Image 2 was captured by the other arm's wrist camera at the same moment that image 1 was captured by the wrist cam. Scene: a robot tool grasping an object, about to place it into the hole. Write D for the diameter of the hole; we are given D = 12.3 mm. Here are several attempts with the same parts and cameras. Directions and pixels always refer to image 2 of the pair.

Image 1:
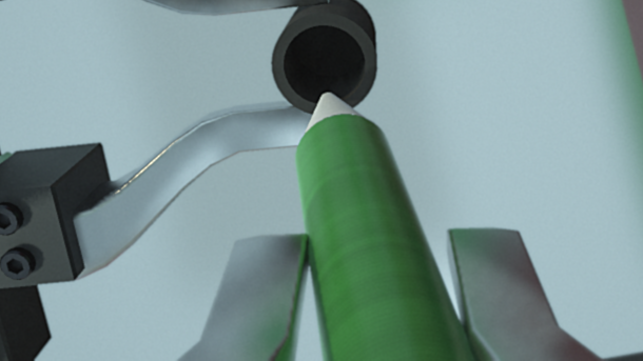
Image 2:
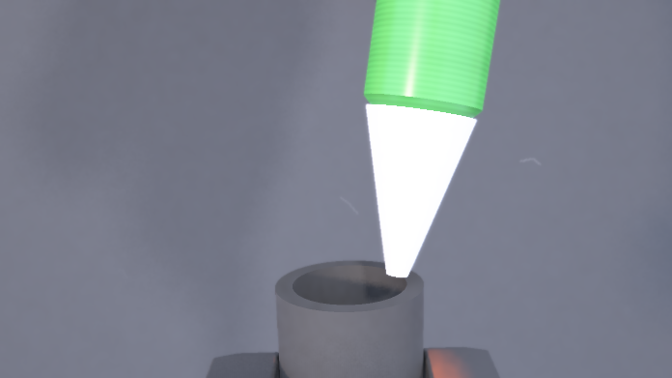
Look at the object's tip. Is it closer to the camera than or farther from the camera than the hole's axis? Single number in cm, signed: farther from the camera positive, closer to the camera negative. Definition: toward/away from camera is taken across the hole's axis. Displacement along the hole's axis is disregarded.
0.01

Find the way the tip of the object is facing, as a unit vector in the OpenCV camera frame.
[-0.14, 0.98, 0.14]

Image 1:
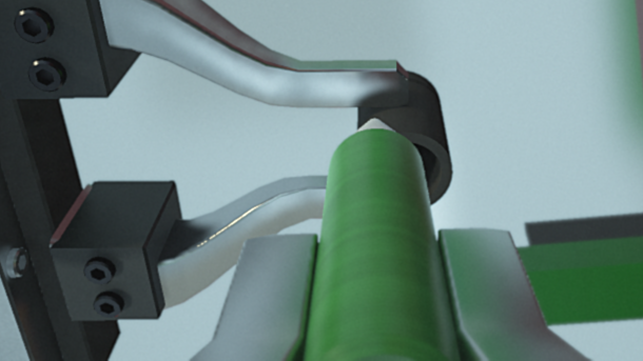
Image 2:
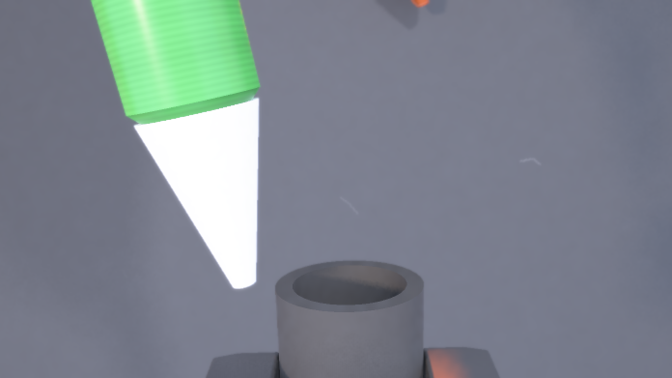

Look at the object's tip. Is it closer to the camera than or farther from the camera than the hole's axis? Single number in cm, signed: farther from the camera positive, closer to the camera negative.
-0.37

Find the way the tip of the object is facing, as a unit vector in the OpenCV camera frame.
[0.20, 0.94, 0.28]
